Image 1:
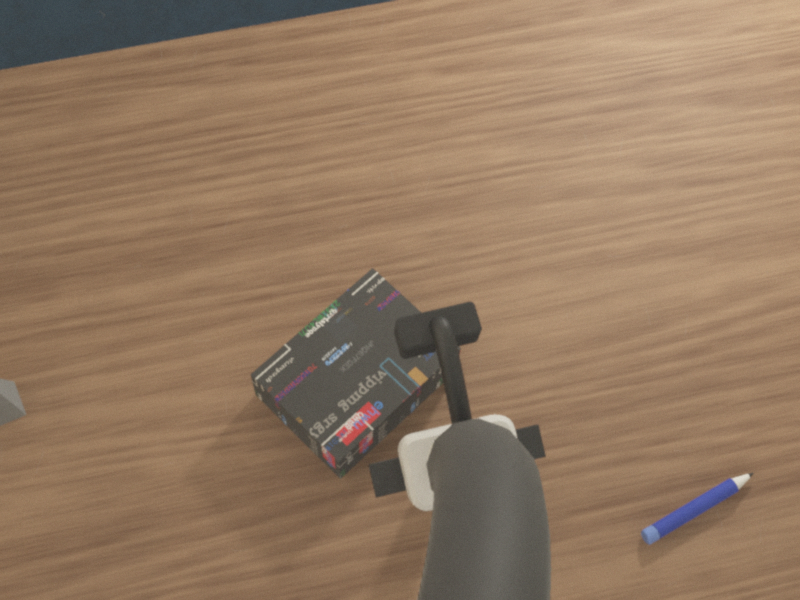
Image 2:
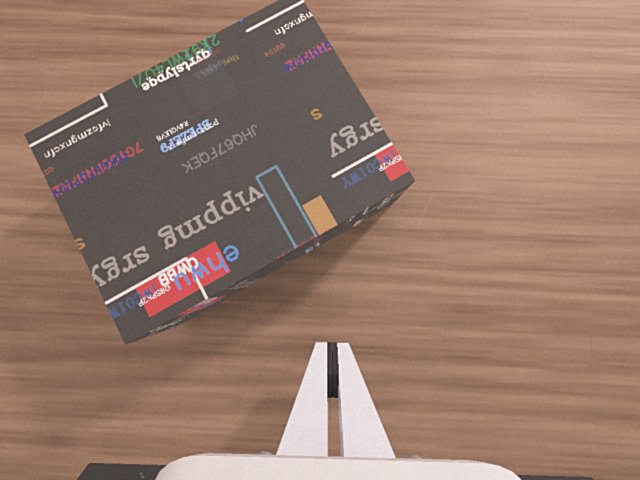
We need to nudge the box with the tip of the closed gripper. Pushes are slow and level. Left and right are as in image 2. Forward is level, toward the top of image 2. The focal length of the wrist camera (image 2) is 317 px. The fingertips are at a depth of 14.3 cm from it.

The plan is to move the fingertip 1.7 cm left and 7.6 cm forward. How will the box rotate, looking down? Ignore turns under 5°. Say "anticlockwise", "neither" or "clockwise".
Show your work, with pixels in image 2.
The push goes from (331, 353) to (295, 188).
In image 2, it goes mostly up.
The center of mass is at (231, 173).
The push's line passes right of the center of mass.
Pushing up, right of the center of mass, turns it counterclockwise.
Answer: anticlockwise

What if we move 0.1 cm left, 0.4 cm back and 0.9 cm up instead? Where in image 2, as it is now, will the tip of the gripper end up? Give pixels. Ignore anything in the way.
(329, 369)

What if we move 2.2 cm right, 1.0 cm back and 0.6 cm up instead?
(384, 381)
